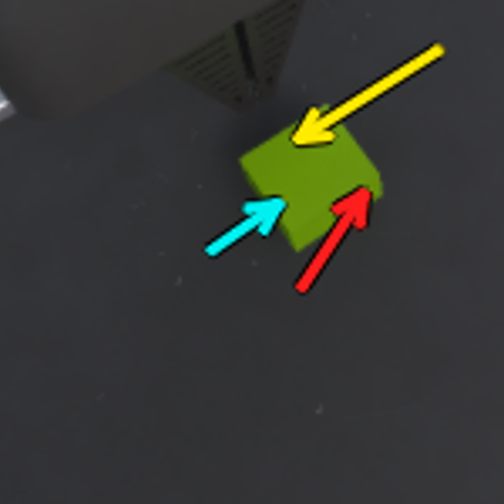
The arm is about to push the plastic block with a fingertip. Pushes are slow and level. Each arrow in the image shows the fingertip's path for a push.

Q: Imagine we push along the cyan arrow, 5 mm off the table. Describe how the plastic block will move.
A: It slides along with almost no turn.
